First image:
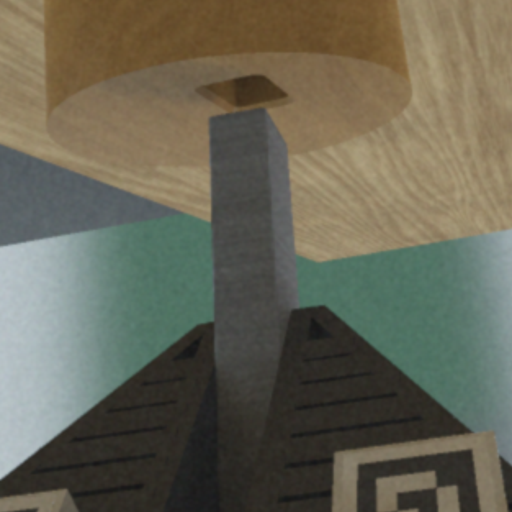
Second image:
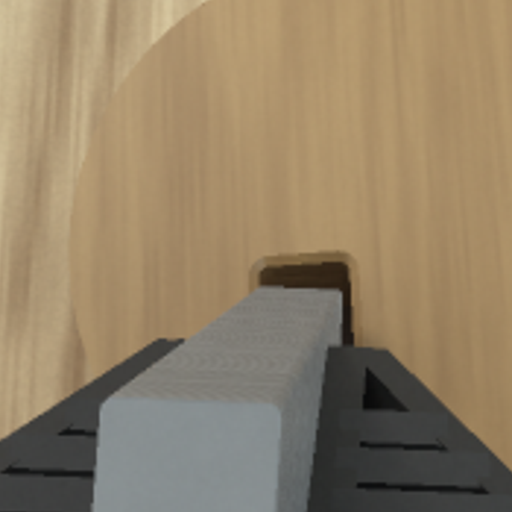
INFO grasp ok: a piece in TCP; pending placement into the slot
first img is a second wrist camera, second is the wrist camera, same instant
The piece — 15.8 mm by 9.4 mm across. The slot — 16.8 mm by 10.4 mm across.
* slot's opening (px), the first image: (246, 95)
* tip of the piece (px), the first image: (249, 131)
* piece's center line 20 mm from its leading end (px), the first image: (255, 247)
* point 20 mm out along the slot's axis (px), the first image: (258, 210)
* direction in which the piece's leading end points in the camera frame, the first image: [-0.11, -0.87, 0.48]
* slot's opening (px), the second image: (306, 338)
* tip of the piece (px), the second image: (295, 364)
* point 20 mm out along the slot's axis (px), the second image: (296, 322)
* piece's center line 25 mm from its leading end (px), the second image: (276, 396)
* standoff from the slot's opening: 7.4 mm
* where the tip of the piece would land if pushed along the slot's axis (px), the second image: (299, 368)
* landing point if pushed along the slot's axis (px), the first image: (245, 89)
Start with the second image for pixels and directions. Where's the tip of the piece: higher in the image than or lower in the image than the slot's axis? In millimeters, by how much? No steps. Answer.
3.2 mm lower
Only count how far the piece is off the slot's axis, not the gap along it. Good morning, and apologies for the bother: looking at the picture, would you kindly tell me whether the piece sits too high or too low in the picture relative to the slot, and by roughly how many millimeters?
Too low, by 3.2 mm
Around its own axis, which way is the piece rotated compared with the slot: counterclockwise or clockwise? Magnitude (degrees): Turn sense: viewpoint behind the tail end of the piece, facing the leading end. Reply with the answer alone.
6.6° clockwise
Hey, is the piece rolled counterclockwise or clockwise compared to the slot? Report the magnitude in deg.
6.6° clockwise
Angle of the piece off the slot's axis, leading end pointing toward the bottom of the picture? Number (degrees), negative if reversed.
-10.1
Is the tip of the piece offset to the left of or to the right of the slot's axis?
left
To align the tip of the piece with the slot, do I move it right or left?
right
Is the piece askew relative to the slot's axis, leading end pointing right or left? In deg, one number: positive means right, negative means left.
0.3
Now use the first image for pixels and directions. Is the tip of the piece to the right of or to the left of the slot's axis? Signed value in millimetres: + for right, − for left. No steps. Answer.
-0.1
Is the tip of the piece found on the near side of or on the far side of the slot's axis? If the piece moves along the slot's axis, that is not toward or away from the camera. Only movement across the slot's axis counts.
near side
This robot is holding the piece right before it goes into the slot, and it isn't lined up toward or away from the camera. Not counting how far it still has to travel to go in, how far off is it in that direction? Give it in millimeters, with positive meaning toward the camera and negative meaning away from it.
+3.3 mm
